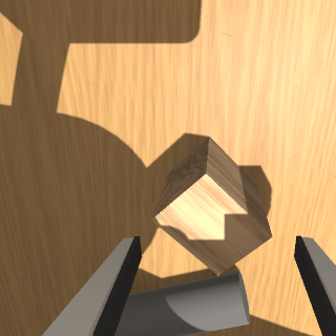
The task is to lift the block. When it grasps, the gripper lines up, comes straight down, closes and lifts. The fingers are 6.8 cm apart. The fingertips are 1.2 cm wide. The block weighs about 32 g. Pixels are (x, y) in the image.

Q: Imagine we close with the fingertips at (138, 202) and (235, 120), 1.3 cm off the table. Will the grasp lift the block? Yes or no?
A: Yes
